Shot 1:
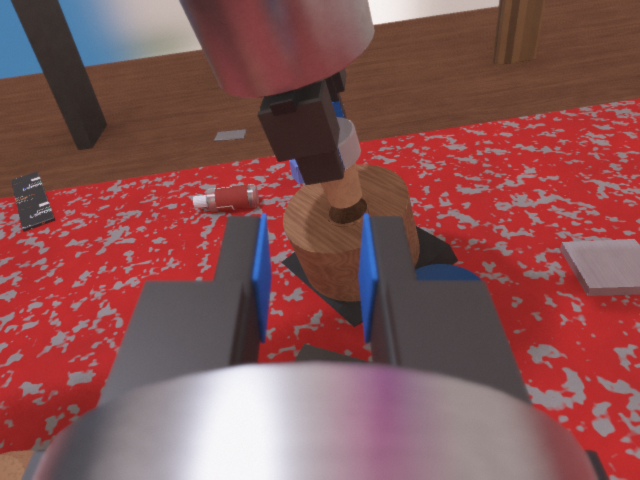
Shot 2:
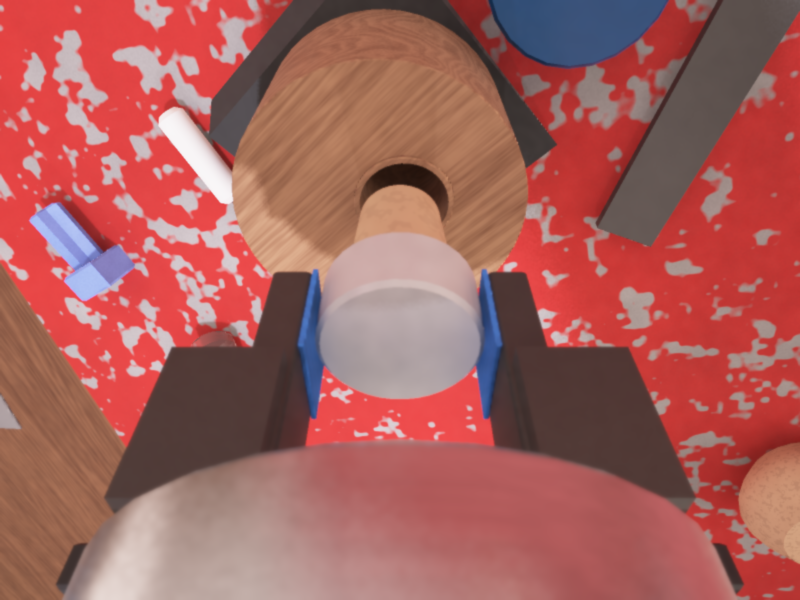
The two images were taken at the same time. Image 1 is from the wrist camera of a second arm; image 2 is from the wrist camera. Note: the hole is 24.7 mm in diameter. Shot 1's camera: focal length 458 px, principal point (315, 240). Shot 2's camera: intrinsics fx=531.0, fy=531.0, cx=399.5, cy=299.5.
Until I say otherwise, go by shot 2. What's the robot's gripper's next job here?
Move the held bung 0.0011 m to the right and 0.0009 m away from the viewer. Then guide it straight in.
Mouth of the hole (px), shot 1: (347, 209)
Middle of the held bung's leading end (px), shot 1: (345, 196)
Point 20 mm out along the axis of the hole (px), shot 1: (339, 185)
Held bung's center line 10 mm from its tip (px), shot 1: (341, 184)
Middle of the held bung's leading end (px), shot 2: (400, 220)
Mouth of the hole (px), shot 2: (404, 204)
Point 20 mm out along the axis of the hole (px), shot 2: (404, 246)
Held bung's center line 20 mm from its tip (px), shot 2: (400, 267)
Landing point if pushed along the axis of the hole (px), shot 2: (400, 201)
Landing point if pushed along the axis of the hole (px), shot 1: (349, 208)

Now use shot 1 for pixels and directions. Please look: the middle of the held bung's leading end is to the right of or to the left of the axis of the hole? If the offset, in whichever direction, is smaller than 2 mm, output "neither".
neither

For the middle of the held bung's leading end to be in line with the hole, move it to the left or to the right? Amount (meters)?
0.0012 m left
